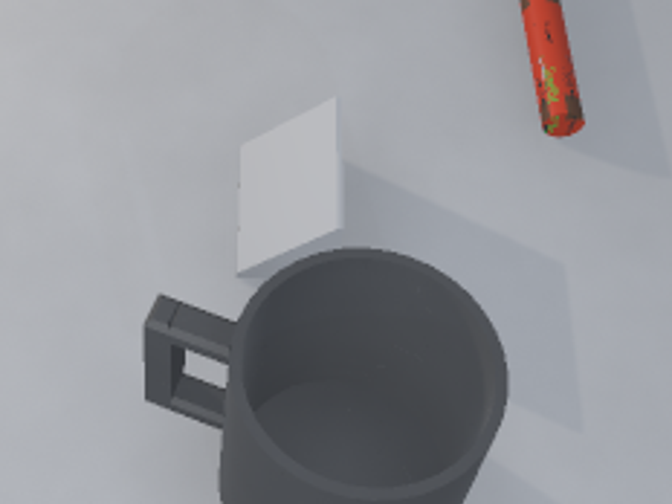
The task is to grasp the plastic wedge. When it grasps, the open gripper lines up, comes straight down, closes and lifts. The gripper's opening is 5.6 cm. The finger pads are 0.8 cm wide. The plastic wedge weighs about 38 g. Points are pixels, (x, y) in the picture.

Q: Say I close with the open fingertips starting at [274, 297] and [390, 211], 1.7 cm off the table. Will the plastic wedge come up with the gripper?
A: No.
